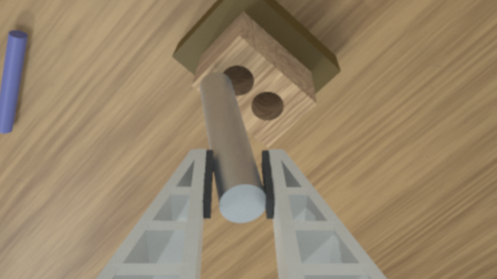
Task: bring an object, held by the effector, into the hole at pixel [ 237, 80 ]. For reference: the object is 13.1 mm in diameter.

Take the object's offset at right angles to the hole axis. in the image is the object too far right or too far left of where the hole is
too far left

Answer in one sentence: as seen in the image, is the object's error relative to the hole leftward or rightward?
Its error is leftward.

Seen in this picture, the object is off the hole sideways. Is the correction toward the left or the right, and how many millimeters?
Toward the right, 8.2 mm

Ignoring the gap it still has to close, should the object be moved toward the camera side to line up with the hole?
Yes

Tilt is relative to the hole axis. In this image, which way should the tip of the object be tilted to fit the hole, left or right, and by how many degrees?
Right, 11 degrees
